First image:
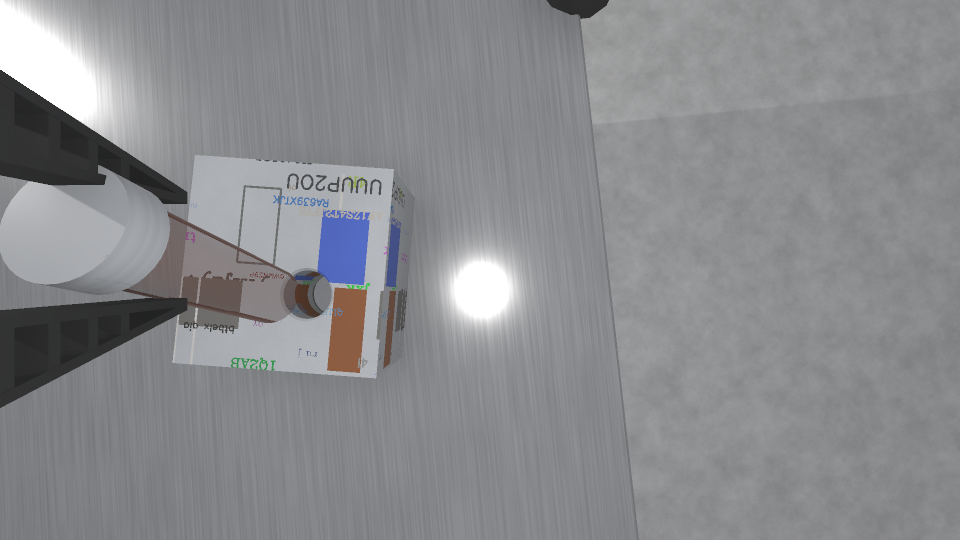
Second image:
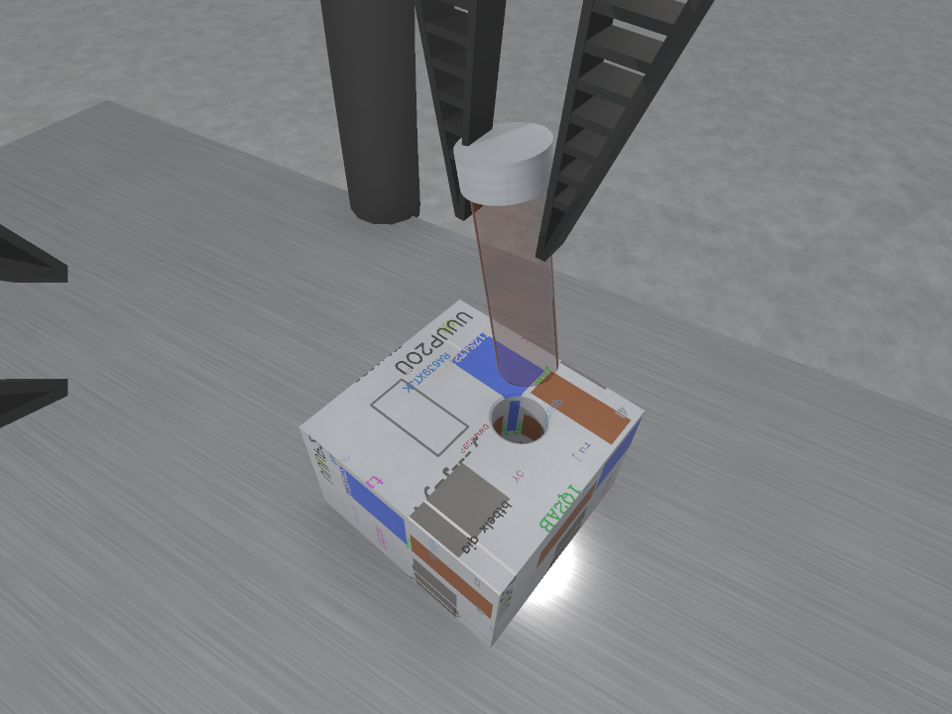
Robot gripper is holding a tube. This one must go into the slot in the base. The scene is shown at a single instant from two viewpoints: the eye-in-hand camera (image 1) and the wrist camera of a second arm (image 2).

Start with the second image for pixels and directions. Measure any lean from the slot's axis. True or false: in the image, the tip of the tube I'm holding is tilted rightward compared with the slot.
True

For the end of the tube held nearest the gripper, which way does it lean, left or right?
left

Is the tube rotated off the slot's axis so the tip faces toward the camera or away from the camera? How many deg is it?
Toward, 3.9 degrees

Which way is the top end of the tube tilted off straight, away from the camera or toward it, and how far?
Away from the camera, 3.9 degrees

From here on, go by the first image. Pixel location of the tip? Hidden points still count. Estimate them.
(272, 295)

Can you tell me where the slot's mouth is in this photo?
(306, 294)

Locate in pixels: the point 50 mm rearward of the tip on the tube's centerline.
(190, 266)

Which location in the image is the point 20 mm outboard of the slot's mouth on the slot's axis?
(288, 295)

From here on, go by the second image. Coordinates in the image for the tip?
(528, 366)

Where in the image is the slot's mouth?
(520, 417)

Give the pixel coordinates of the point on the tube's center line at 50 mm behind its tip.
(516, 258)

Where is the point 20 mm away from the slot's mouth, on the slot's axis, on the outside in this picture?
(524, 389)

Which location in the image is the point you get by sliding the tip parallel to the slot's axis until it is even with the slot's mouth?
(520, 417)

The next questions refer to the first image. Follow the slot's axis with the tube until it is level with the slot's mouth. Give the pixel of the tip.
(306, 294)
